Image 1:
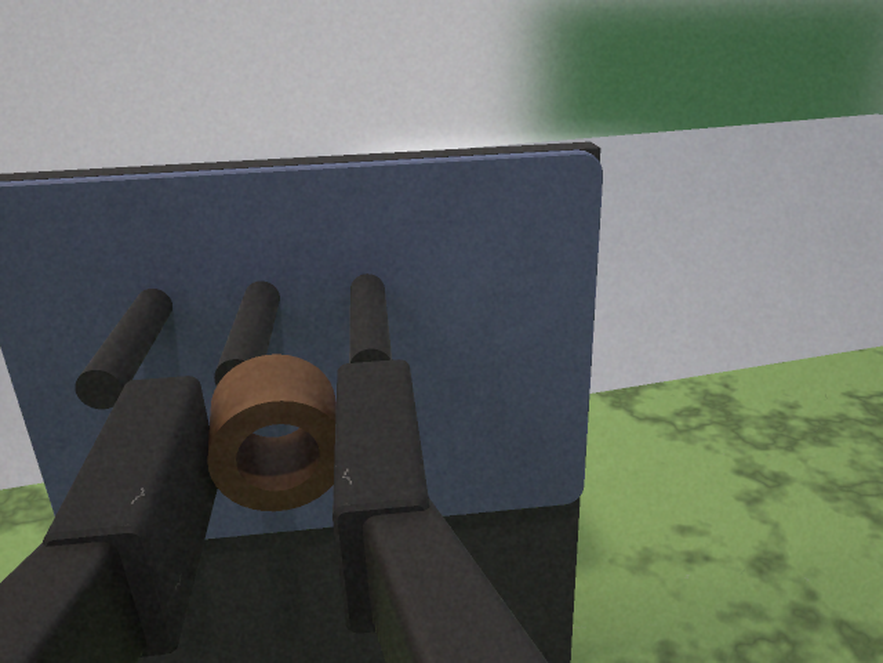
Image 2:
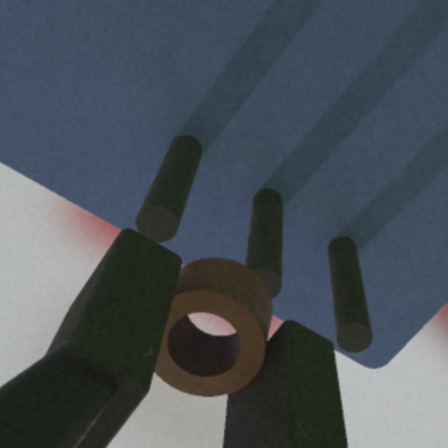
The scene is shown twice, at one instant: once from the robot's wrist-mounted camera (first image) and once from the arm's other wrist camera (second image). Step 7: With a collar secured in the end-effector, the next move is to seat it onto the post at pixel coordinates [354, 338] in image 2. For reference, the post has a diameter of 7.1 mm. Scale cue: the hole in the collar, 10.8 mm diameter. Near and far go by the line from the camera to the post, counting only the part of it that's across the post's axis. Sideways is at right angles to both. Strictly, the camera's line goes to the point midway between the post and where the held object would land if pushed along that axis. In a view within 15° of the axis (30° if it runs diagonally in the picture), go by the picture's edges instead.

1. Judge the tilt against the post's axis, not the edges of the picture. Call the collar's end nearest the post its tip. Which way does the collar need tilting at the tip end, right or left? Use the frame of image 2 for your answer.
Left
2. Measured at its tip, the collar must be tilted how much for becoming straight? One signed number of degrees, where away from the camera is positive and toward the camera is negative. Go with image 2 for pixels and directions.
-7°
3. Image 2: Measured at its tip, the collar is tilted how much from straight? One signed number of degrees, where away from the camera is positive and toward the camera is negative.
+7°
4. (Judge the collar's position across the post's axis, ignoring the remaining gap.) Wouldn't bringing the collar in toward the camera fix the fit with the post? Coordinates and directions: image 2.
No
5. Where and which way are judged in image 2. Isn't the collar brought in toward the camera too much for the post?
Yes
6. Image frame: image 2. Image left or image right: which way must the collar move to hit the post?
Image right
